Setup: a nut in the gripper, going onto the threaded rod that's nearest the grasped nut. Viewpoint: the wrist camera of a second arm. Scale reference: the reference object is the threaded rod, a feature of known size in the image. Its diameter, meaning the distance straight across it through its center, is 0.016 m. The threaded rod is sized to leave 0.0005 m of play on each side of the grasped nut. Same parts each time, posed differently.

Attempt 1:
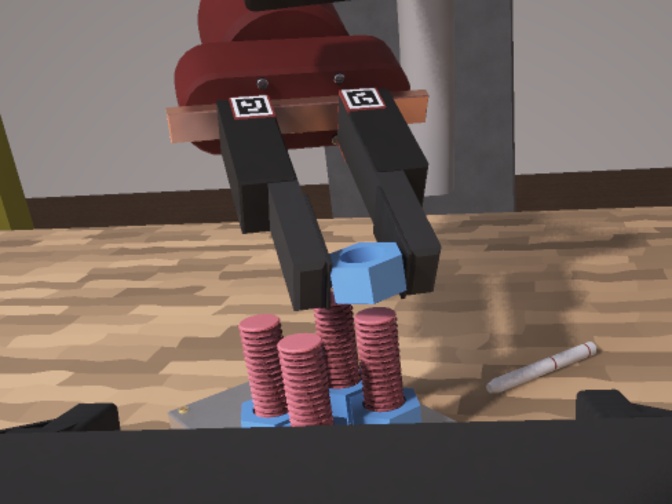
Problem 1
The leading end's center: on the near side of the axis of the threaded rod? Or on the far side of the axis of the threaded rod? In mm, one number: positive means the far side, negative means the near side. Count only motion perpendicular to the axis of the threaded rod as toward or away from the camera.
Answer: 3

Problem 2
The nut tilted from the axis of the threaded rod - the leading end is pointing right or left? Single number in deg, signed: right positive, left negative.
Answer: 3

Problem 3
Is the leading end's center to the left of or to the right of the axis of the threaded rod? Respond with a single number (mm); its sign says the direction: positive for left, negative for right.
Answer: 1

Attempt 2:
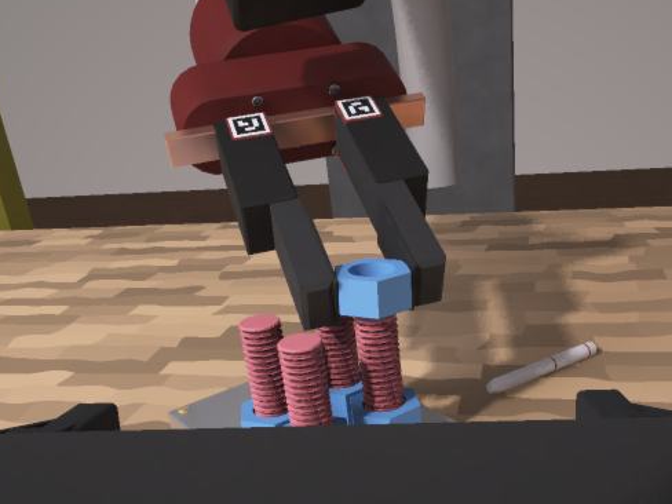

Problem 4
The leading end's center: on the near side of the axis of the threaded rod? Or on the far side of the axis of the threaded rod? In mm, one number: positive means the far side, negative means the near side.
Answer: 0

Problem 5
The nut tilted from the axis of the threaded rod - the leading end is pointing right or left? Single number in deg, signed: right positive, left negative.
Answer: -2

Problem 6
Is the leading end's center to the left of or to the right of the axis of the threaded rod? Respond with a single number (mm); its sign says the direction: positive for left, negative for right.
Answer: 0

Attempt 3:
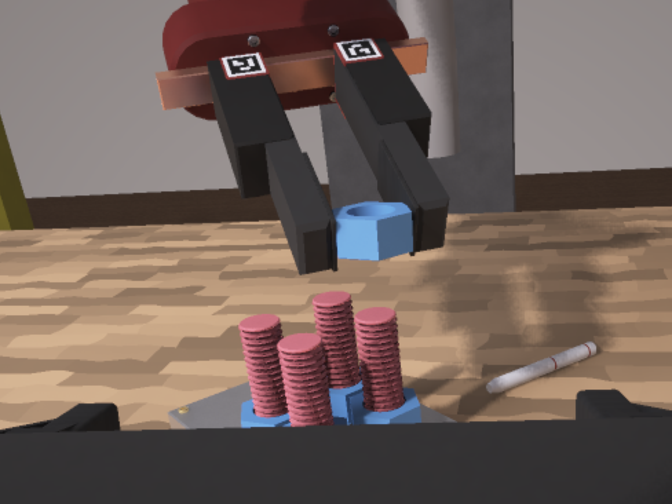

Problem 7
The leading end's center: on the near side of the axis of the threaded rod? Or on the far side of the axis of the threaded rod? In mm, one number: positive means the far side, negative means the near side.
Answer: -2

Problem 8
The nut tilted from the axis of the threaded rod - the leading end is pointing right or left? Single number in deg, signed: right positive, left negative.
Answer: -2

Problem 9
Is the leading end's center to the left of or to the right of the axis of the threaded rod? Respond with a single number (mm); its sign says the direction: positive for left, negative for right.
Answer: -2

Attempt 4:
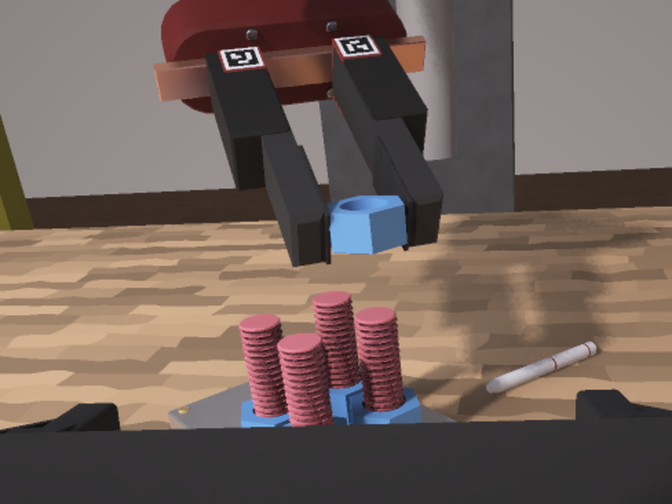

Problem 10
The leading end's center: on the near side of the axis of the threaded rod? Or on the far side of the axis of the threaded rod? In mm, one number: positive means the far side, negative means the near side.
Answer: 0

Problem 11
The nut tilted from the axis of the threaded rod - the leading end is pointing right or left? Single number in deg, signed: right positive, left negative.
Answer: 0

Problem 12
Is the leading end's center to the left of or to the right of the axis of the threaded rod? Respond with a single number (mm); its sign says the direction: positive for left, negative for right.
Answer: 0

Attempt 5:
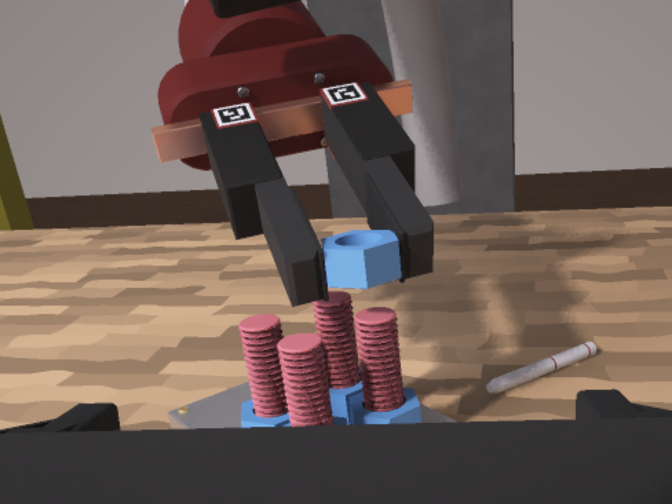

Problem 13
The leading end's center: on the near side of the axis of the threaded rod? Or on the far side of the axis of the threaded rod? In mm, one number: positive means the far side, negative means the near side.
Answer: -1

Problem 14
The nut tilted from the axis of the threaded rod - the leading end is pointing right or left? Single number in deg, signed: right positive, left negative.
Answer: 0

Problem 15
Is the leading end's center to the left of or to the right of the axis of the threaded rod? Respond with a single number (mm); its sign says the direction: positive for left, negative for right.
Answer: 3

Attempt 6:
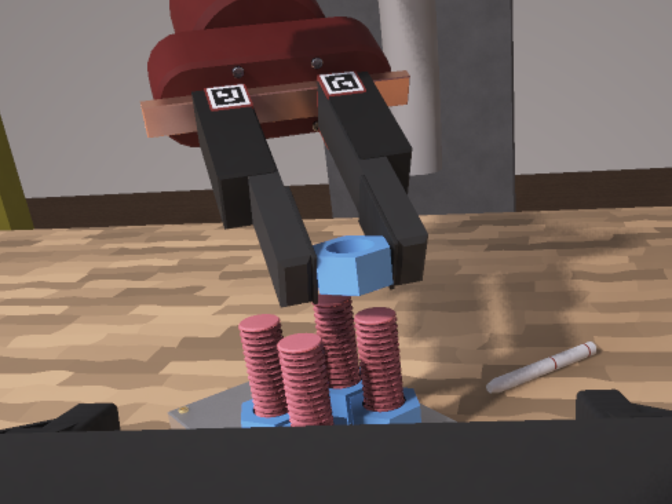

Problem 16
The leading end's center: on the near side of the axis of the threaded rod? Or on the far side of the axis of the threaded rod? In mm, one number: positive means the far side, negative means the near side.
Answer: -2

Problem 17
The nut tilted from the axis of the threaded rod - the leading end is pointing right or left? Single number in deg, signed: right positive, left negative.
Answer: 0

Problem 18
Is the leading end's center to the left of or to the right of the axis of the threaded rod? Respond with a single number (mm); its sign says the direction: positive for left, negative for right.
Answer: 6

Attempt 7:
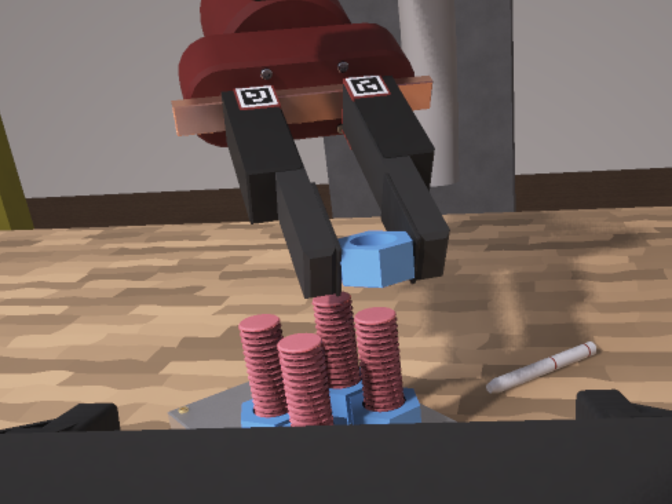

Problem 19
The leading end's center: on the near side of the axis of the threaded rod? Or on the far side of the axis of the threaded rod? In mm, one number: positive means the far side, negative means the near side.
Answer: 5

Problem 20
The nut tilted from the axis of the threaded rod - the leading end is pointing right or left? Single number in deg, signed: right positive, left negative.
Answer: -1

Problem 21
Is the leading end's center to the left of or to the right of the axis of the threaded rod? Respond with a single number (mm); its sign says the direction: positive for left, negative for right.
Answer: -2

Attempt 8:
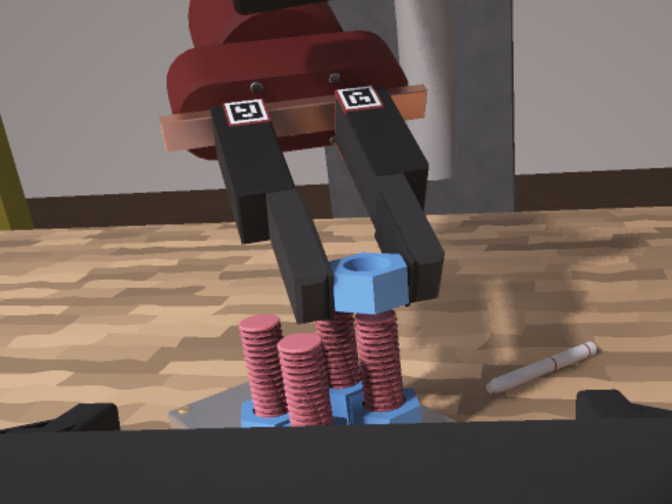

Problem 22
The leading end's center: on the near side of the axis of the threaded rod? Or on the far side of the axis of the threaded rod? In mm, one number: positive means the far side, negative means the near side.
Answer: -4

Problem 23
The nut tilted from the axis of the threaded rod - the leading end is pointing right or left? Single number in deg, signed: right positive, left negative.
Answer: -2

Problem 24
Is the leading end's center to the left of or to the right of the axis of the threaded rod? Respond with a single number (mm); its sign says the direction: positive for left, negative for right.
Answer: 1
